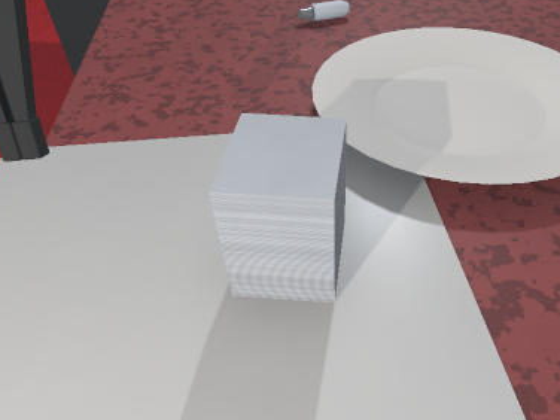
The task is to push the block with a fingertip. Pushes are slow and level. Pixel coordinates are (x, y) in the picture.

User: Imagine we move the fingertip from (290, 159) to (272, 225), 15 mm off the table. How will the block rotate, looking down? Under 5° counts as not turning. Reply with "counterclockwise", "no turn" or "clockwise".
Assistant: counterclockwise
